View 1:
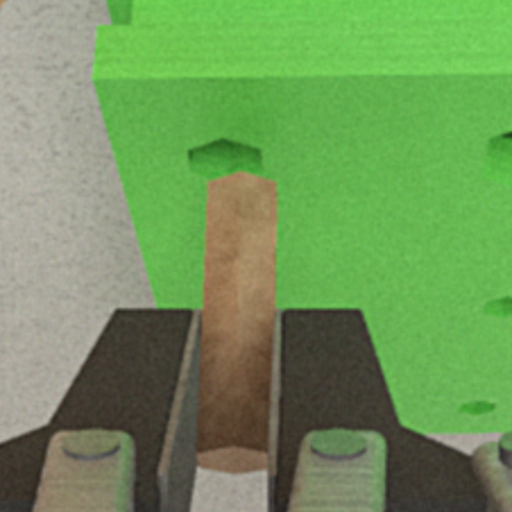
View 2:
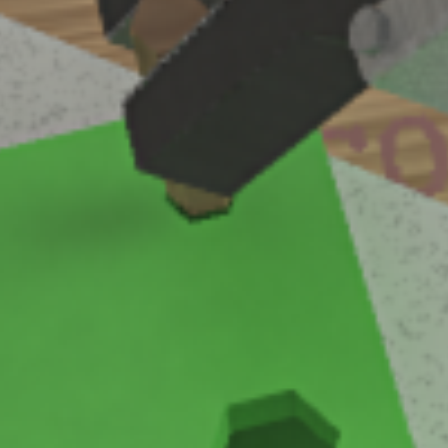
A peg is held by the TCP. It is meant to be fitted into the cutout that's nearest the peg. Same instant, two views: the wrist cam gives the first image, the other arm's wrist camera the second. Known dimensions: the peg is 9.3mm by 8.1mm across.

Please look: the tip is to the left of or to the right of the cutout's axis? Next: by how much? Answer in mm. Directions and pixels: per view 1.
Right, 2.1 mm
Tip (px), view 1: (242, 192)
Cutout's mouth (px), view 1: (226, 161)
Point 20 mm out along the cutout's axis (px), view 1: (221, 310)
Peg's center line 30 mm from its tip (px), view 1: (236, 431)
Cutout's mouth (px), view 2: (201, 189)
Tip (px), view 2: (202, 184)
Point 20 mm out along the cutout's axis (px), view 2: (183, 98)
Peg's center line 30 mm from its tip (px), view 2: (173, 38)
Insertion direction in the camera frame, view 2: [0.03, 0.33, 0.94]
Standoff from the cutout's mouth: 4.4 mm
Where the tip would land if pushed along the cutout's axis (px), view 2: (206, 203)
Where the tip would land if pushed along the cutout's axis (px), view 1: (243, 160)
